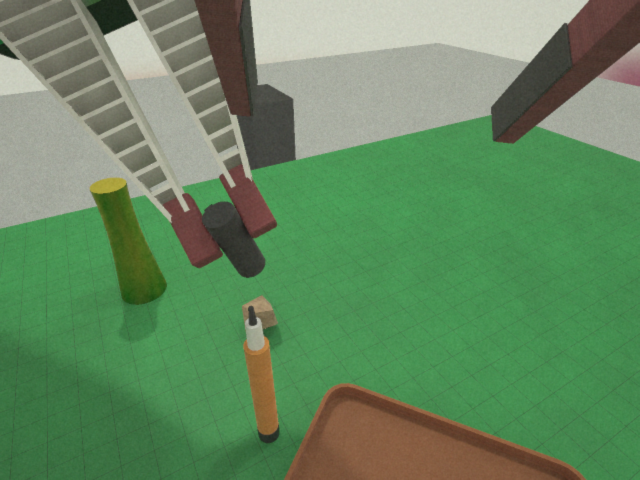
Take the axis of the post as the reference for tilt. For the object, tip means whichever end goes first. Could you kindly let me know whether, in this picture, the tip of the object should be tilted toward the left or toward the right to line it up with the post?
The tip should be tilted toward the left.

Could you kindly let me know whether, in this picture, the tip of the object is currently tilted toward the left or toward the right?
The tip is tilted toward the right.

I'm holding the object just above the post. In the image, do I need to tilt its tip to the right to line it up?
No

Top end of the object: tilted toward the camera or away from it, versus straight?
Toward

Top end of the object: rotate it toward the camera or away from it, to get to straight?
Away

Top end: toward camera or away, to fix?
away

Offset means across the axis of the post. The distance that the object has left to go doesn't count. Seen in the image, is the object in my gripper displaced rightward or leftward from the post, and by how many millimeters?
Rightward, 3 mm

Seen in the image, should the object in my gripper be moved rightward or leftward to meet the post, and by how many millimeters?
Leftward, 3 mm

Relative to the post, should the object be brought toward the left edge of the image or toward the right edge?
It should be brought toward the left edge.
